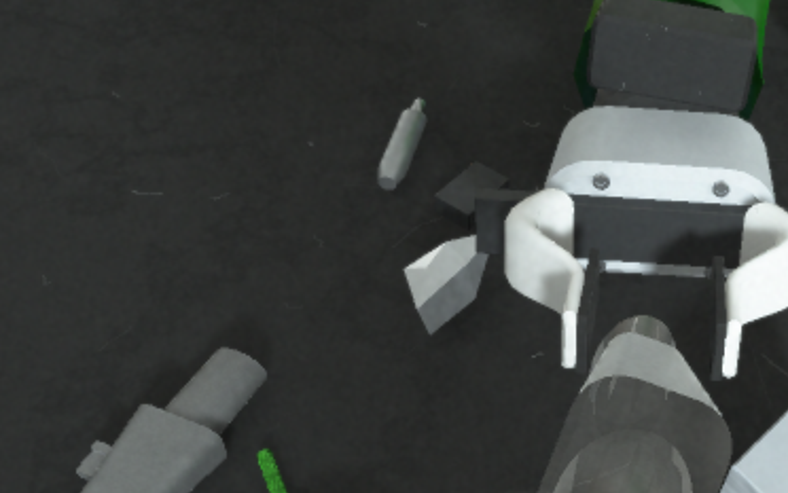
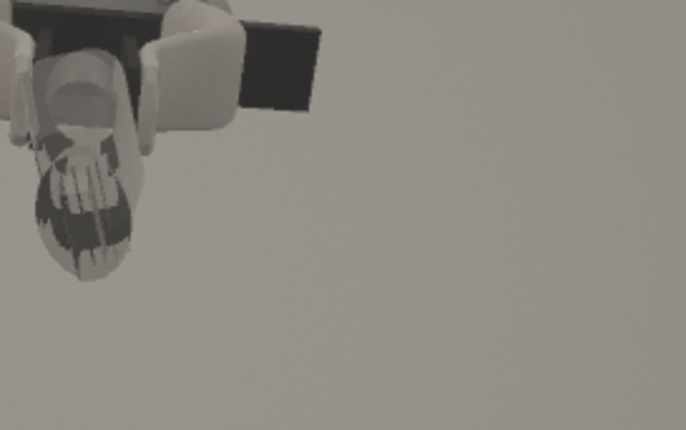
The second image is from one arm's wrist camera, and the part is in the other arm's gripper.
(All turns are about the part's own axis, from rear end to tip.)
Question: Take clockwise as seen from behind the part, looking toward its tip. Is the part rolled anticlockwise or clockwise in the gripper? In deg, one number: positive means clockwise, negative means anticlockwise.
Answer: 16

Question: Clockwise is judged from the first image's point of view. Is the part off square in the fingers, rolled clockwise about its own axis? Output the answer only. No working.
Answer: Yes

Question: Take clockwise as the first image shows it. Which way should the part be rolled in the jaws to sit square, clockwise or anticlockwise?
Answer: Anticlockwise
